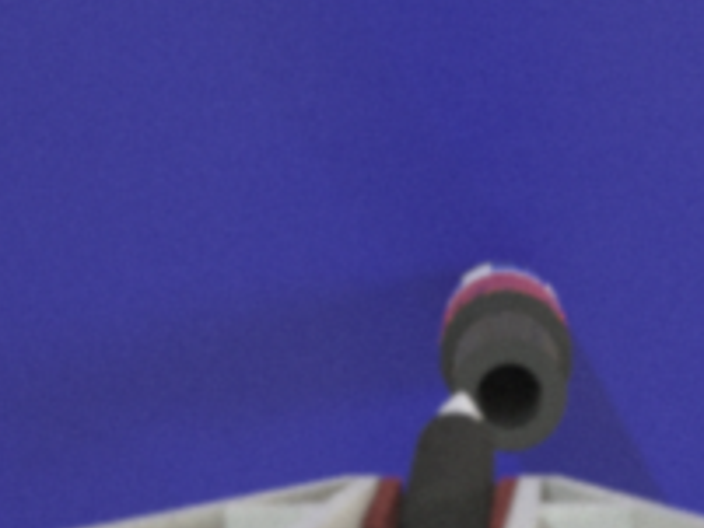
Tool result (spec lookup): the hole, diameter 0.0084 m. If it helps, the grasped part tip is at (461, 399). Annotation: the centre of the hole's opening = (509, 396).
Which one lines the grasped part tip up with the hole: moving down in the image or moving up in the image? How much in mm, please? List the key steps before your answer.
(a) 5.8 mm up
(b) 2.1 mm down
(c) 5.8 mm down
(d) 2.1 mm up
Tip at (461, 399), hole at (509, 396)
Gap along the axis ≈ 15.6 mm
Pushed straight in, it lands at (463, 379)
Its miss has a component of 16.8 px up in the image
Scale that way ≈ 8.09 px/mm
Offset = 16.8 / 8.09 = 2.1 mm
Final answer: b
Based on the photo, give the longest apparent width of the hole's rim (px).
68
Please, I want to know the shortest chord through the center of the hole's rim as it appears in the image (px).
67
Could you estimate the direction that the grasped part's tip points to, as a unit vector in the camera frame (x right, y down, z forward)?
[-0.04, -0.23, 0.97]
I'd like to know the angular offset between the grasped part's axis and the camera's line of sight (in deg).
9
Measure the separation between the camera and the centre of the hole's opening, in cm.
20.6 cm
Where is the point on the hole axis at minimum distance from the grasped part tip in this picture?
(511, 417)
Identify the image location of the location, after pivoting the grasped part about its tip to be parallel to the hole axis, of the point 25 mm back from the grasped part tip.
(457, 438)
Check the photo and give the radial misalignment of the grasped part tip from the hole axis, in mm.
6.0
